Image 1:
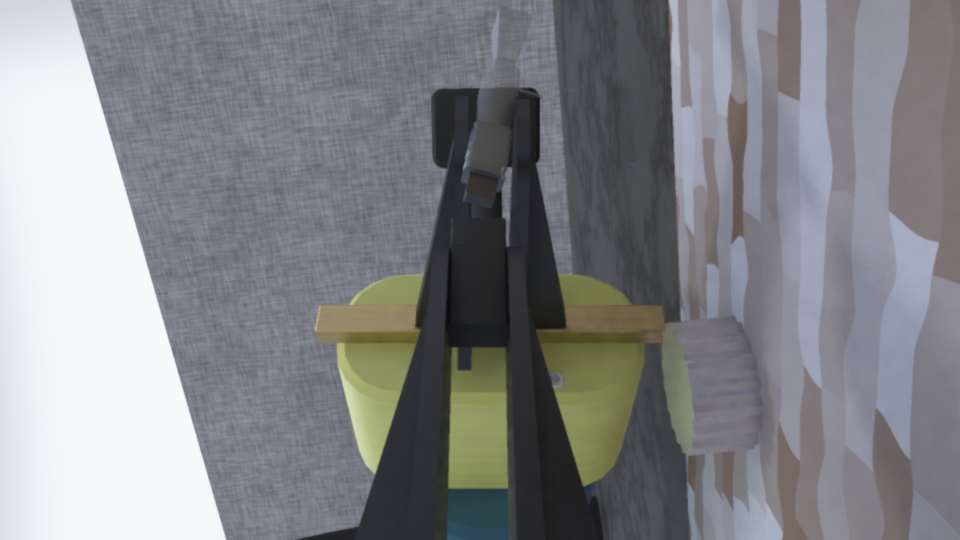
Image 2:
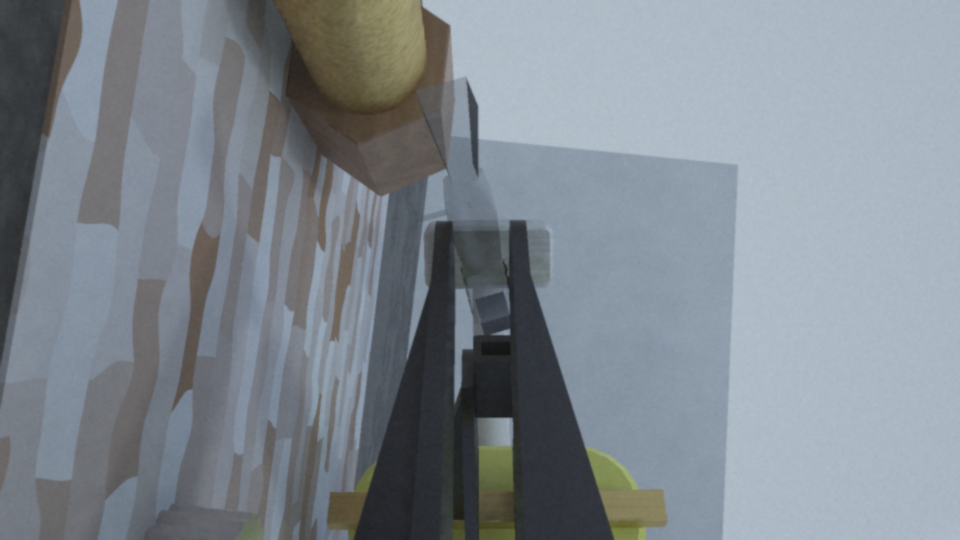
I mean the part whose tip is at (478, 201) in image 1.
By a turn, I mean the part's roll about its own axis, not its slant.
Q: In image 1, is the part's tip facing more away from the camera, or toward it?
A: Toward

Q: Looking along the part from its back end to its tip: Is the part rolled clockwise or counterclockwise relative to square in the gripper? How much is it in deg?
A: 14 deg counterclockwise

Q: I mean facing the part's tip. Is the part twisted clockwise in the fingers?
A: Yes

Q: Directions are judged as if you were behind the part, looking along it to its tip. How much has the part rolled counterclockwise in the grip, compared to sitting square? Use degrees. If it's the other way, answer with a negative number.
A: 14
